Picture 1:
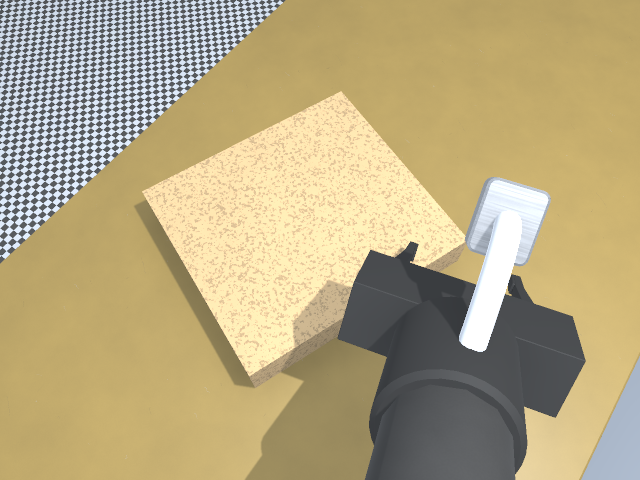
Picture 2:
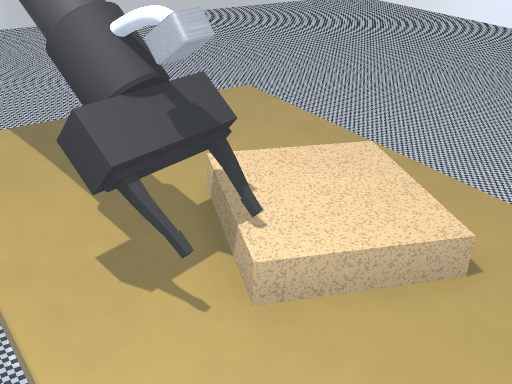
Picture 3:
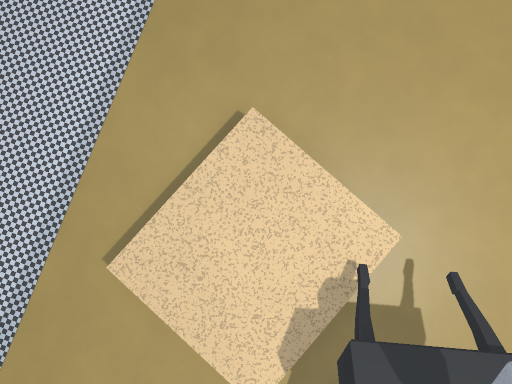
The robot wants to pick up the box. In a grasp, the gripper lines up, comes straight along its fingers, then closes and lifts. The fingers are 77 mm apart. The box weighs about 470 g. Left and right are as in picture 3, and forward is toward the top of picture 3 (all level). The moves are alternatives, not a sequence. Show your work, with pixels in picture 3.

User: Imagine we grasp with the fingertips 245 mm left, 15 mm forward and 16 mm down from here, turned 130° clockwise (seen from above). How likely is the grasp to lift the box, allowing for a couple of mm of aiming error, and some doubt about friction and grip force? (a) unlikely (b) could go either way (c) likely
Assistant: Open fingertips: [123, 280] and [180, 224]
Their height above the table: 42 mm
Way in: a finger hits the box at [178, 213].
Answer: a

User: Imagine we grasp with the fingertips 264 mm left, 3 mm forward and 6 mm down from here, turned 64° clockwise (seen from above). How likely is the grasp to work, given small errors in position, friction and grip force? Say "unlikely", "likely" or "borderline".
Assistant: Open fingertips: [115, 228] and [141, 304]
Their height above the table: 53 mm
Way in: clear.
Between the pads: nothing. They close 7 mm to the side of it.
Answer: unlikely
